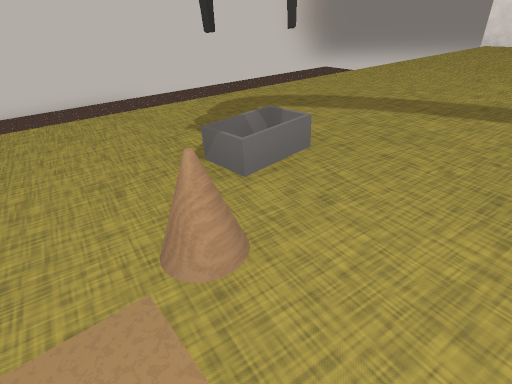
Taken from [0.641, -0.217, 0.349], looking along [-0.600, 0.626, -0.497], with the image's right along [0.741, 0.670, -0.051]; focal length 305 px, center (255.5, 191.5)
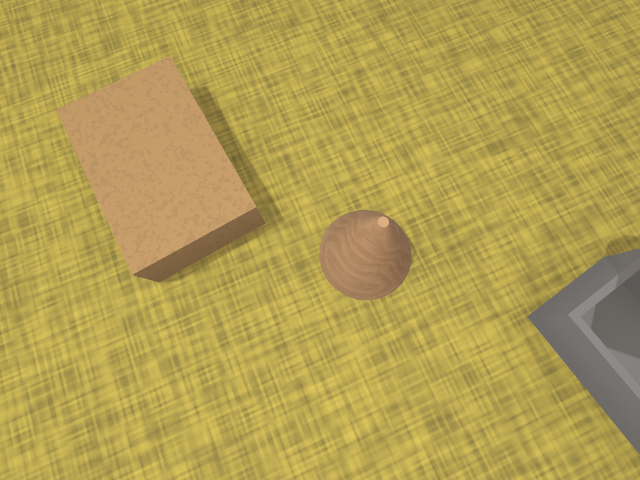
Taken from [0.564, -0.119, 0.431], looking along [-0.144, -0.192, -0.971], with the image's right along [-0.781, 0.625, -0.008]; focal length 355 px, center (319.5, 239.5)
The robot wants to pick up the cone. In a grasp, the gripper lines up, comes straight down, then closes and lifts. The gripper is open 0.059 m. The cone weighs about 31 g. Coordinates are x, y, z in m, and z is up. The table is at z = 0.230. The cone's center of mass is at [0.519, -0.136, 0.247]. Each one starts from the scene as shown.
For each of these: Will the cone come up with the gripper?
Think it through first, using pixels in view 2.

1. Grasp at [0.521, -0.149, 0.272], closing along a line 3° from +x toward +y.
Open fingertips: [307, 256] and [399, 177]
Their height above the table: 0.042 m
Way in: clear.
The fingers overlap it by 0.009 m from their tips.
They meet a corner or a slope.
That's too steep for friction to hold.
Answer: No

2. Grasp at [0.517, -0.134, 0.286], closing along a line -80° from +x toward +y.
Open fingertips: [334, 183] and [443, 272]
Their height above the table: 0.056 m
Way in: clear.
The fingers overlap it by 0.008 m from their tips.
Width at the pads: 0.009 m
Once gripped, the pads press on it about 20° from head-on.
Weight: about 31 g
Center of mass: [368, 247], 0.001 m horizontally from the middle of where it's gripped
The pads can hold that.
Answer: Yes
